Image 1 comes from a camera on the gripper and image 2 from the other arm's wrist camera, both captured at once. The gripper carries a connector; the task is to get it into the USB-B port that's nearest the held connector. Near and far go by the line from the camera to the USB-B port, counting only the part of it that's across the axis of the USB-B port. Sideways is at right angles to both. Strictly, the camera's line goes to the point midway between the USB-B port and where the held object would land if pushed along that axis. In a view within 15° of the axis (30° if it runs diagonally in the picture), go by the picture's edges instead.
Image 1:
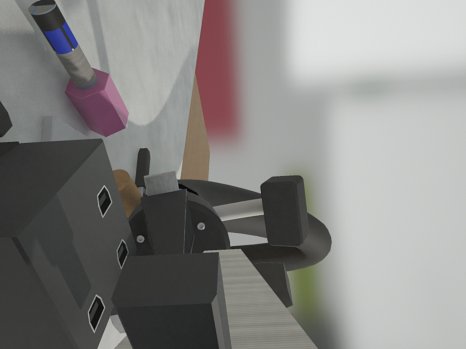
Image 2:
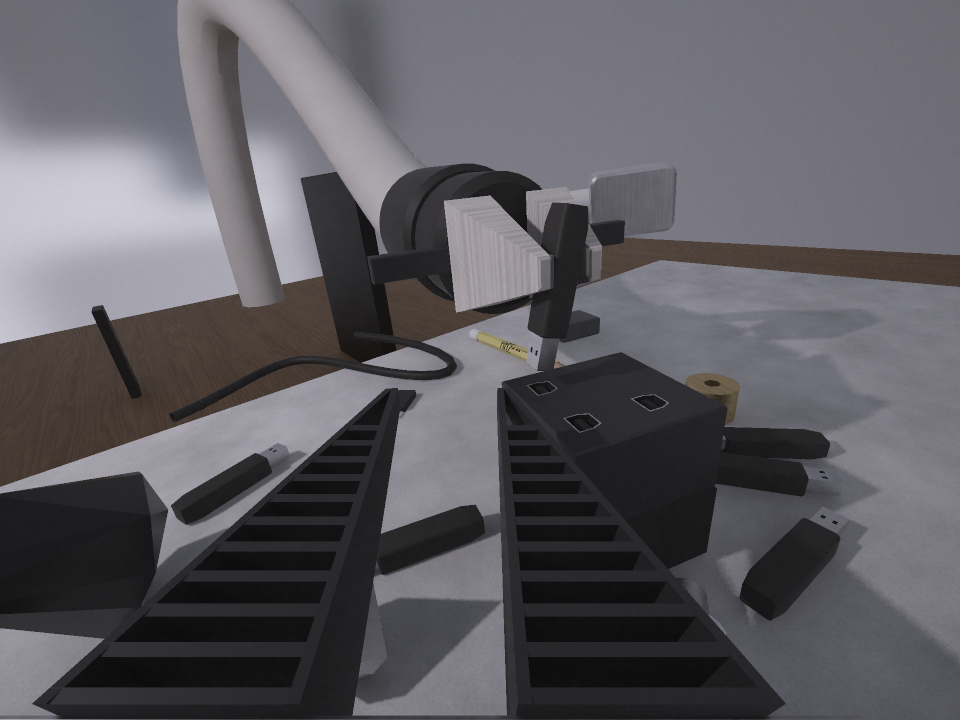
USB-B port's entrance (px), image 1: (95, 311)
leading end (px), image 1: (117, 314)
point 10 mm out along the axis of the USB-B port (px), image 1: (127, 310)
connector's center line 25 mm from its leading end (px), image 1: (193, 301)
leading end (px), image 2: (540, 366)
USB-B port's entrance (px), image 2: (542, 387)
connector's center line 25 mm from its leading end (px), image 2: (553, 295)
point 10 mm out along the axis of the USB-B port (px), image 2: (541, 361)
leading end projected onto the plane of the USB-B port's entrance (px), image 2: (541, 386)
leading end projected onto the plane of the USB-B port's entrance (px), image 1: (94, 315)

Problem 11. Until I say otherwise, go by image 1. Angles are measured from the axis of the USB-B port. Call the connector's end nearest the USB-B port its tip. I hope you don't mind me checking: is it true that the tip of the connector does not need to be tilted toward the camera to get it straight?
No

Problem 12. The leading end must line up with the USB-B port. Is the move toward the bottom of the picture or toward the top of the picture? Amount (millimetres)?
up, 1.1 mm

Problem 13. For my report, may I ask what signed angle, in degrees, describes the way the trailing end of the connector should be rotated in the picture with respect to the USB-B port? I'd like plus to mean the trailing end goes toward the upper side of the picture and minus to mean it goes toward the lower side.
-7.4°

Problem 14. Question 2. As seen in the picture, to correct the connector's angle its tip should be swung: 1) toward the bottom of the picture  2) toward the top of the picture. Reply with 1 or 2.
2
